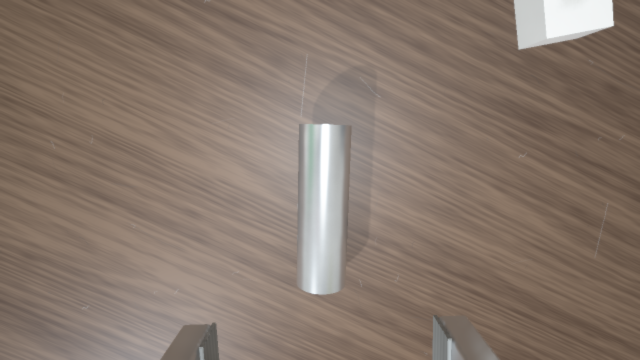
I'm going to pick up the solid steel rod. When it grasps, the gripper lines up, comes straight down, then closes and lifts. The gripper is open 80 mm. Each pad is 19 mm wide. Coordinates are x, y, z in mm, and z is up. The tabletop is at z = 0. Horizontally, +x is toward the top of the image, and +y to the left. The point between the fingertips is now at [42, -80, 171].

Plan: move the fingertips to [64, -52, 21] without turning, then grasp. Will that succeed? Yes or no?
No

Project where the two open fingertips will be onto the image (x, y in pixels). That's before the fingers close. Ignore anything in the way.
[236, 202] and [336, 198]

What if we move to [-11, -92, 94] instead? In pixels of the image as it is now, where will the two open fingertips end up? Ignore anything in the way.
[278, 345] and [407, 340]

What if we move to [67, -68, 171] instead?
[182, 281] and [403, 274]

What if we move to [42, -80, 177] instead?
[213, 356] and [438, 349]

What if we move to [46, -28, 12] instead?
[211, 221] and [307, 217]

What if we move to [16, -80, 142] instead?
[238, 357] and [409, 352]
